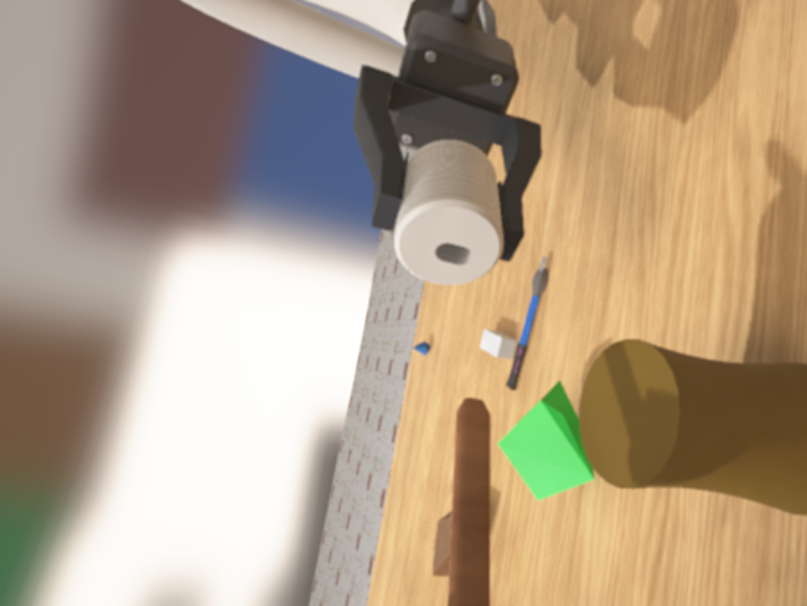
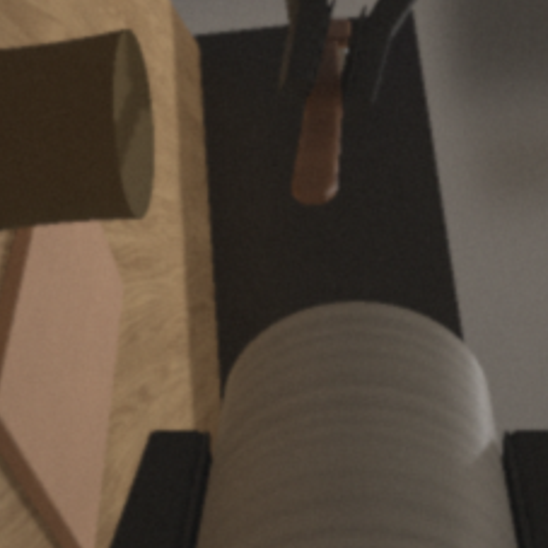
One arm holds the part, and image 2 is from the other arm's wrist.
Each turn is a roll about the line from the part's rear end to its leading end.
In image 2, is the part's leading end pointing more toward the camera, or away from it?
Toward

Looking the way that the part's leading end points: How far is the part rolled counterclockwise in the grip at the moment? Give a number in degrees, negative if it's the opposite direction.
-20

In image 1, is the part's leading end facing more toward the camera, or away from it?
Away

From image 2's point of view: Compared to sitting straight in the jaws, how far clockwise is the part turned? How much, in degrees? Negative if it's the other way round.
-20
